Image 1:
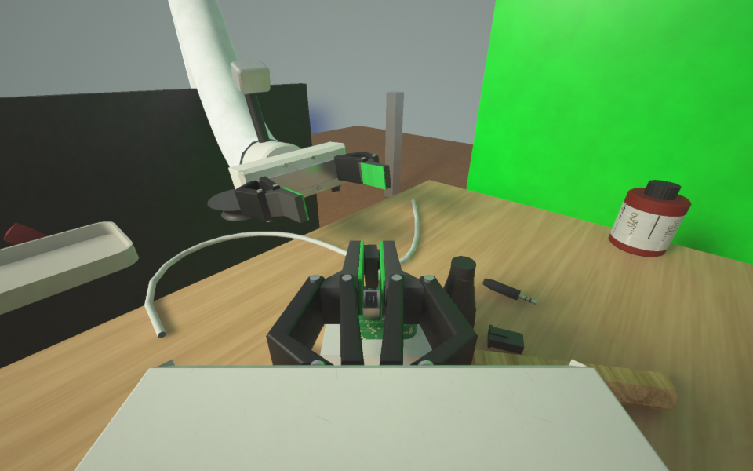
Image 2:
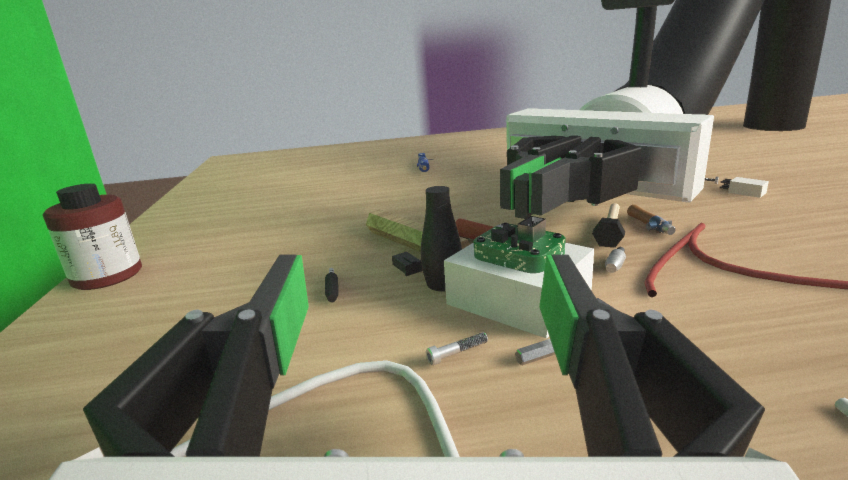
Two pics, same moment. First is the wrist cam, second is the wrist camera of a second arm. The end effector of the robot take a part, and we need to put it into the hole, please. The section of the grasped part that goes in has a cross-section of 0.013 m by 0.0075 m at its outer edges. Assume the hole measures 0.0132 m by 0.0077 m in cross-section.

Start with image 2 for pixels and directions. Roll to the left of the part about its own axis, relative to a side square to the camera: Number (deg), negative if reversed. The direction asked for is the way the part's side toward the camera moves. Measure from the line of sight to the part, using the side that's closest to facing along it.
23
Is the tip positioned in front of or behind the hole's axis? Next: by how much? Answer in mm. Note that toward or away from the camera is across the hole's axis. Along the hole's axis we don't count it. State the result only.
7 mm in front
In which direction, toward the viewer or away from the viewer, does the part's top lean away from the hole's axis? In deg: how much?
0°
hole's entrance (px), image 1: (371, 298)
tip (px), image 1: (371, 281)
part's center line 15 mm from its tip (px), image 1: (371, 261)
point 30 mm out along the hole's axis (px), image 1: (371, 256)
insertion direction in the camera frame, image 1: [0.00, 0.88, 0.48]
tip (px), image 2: (525, 214)
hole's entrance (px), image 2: (531, 221)
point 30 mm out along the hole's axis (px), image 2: (532, 171)
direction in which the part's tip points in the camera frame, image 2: [0.07, 0.92, 0.38]
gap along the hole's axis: 7 mm
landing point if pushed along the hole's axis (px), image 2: (525, 225)
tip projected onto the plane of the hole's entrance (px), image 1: (371, 290)
